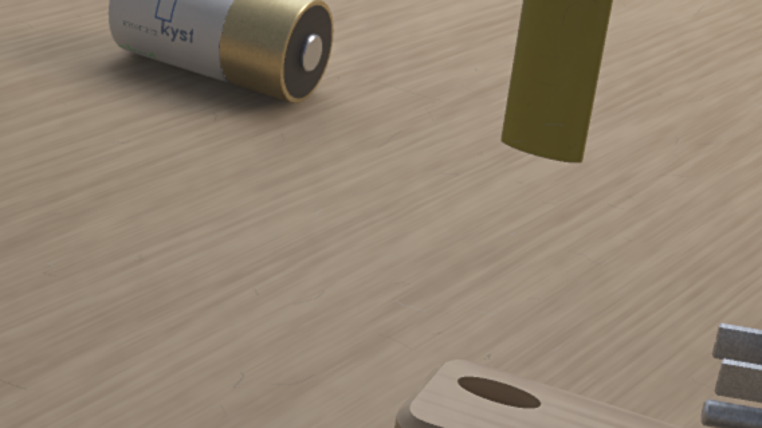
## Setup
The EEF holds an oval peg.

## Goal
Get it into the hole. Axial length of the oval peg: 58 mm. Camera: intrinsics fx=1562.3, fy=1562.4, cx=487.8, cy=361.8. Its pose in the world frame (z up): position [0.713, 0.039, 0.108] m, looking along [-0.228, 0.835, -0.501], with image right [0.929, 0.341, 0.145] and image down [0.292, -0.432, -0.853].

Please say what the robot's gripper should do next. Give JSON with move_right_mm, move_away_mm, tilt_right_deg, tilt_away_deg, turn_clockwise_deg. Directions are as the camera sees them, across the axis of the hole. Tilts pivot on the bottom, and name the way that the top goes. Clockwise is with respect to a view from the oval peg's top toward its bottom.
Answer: {"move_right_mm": 0.0, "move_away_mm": 0.0, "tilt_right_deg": 0, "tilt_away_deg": 1, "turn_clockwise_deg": 0}
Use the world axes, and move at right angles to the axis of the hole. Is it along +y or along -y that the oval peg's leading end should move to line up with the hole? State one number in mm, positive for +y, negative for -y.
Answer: 0.0
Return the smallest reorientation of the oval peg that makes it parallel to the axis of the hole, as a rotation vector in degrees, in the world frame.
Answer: [-1, 0, 0]
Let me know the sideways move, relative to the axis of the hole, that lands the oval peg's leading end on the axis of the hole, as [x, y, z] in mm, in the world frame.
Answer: [0.0, 0.0, 0.0]
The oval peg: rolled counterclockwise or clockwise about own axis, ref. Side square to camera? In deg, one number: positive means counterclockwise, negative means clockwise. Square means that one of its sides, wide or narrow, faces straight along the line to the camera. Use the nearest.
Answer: -15
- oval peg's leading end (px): (541, 150)
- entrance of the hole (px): (498, 392)
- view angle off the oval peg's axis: 67°
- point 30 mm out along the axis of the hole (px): (531, 209)
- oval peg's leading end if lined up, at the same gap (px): (541, 150)
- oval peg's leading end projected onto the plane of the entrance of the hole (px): (498, 392)
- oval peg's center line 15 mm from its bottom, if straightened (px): (560, 44)
